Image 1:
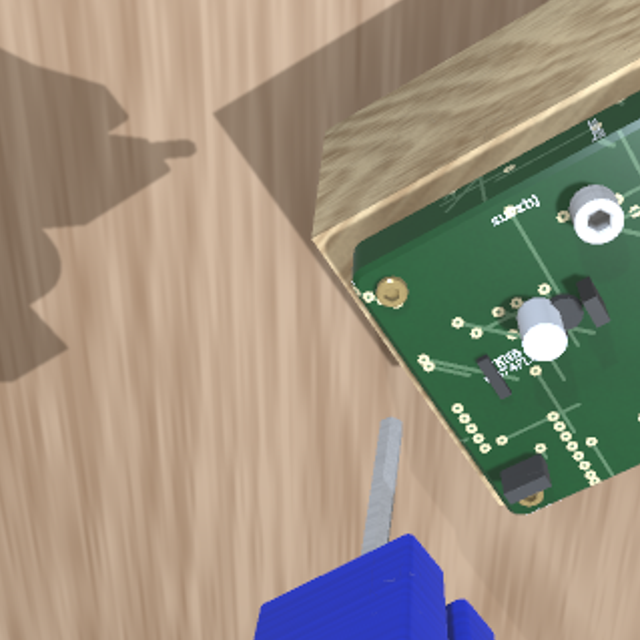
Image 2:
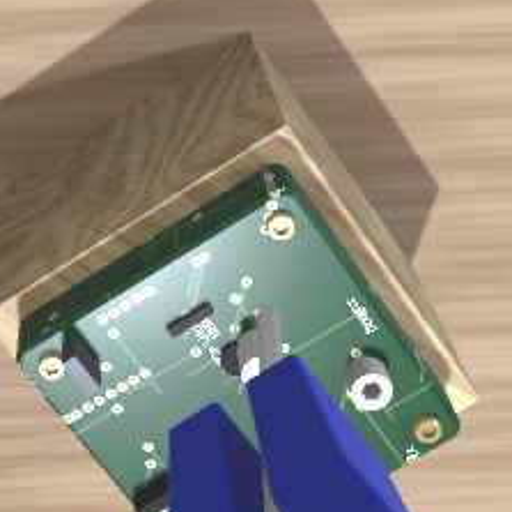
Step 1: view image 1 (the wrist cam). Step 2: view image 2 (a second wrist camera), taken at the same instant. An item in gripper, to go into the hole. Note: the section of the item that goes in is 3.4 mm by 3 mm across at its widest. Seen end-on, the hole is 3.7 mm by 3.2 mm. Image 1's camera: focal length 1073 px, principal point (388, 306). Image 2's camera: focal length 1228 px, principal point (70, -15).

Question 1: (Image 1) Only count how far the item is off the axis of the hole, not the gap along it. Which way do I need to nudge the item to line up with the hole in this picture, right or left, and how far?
Right, 34.3 mm
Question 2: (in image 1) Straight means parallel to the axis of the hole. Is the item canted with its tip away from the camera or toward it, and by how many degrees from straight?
Tip toward the camera, 5°
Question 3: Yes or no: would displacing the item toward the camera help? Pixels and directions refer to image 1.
Yes
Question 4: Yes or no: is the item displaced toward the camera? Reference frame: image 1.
No
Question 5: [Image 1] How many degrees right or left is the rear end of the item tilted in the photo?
7° left.
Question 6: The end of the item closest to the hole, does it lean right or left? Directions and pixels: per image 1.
It leans right.
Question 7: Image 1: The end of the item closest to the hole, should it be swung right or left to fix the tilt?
It should be swung left.
